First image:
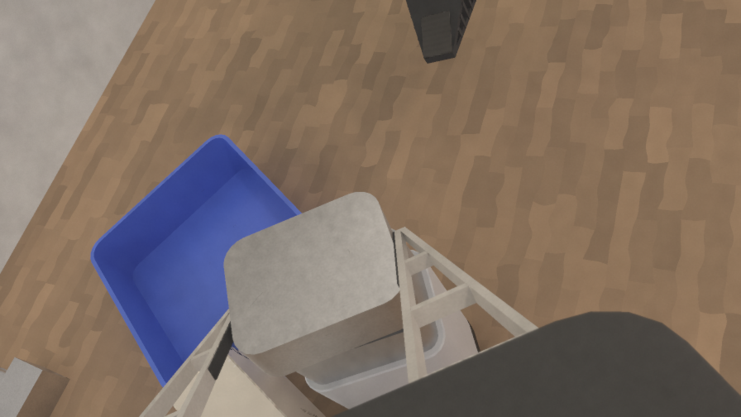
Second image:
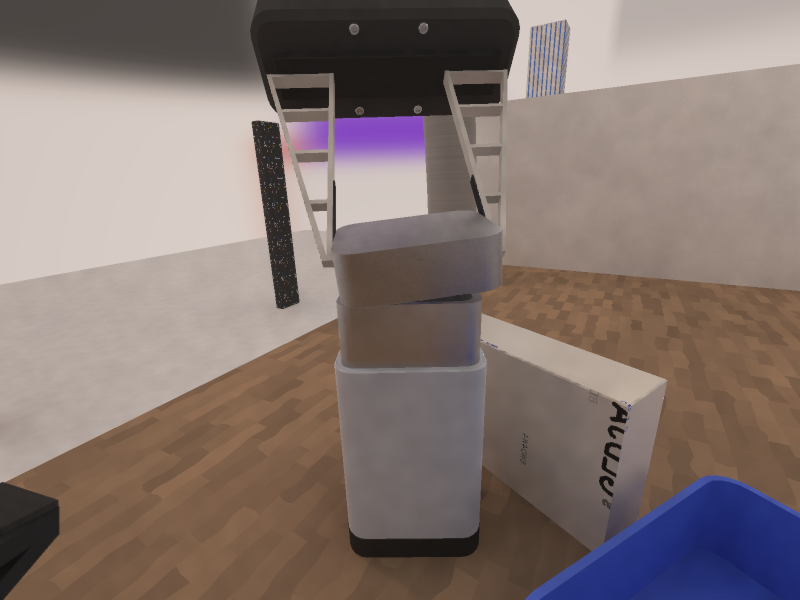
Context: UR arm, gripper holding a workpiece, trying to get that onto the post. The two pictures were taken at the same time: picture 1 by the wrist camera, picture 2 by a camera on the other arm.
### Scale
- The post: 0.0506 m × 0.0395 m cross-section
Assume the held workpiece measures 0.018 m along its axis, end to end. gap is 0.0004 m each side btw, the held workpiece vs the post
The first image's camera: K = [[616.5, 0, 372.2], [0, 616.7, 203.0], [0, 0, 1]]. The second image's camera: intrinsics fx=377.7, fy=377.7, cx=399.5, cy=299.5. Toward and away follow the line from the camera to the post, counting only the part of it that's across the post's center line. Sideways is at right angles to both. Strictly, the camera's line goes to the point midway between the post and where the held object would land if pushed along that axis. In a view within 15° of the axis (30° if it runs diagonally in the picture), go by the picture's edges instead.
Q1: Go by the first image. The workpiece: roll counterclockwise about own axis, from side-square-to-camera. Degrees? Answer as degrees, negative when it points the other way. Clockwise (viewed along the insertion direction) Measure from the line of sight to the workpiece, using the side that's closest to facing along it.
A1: -18
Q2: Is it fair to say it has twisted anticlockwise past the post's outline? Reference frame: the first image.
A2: Yes
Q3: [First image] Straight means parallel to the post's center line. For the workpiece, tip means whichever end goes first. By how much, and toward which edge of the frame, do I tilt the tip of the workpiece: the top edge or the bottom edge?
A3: 7° toward the top edge
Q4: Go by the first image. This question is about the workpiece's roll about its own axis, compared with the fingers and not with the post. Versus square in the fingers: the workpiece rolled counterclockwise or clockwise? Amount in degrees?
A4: 0 degrees
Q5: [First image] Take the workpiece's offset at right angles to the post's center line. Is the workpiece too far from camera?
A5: Yes
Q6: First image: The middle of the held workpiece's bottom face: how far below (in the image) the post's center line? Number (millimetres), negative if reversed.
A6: 2.7
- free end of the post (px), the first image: [341, 295]
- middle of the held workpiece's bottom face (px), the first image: [328, 295]
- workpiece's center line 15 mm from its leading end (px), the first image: [312, 273]
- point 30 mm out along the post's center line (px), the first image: [303, 261]
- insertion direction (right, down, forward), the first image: [0.35, 0.47, 0.81]
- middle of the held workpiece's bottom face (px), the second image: [416, 276]
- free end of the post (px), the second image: [408, 287]
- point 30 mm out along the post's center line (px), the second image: [406, 207]
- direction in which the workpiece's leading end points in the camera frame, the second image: [0.11, 0.91, 0.40]
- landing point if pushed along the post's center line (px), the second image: [416, 287]
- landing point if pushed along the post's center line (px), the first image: [333, 299]
